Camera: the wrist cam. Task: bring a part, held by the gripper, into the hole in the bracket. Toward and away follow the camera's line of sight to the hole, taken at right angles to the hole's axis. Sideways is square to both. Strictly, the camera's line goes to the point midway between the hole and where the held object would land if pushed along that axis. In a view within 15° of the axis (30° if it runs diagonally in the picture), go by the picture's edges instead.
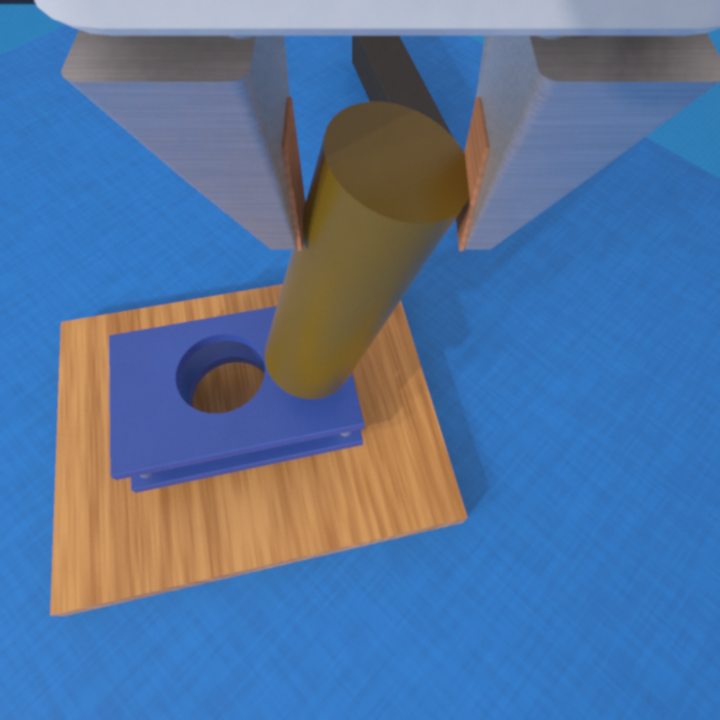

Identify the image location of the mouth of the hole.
[220, 372]
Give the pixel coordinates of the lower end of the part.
[309, 357]
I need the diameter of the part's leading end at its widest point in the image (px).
88
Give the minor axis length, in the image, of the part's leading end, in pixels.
78
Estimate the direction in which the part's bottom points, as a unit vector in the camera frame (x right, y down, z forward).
[-0.28, 0.41, 0.87]
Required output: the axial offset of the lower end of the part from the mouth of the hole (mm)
13.0
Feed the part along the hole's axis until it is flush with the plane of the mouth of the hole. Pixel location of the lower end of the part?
[311, 374]
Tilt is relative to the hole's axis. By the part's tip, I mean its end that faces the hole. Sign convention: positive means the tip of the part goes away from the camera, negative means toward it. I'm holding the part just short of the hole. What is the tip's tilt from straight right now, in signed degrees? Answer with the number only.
7
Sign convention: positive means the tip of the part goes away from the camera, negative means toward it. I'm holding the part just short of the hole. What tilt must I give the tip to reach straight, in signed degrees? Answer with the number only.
-7
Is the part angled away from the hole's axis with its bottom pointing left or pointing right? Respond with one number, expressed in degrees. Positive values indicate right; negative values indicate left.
-13
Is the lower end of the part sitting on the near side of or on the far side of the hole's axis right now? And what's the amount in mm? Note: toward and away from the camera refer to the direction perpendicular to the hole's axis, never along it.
11.9 mm to the near side
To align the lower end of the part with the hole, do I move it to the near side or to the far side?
far side
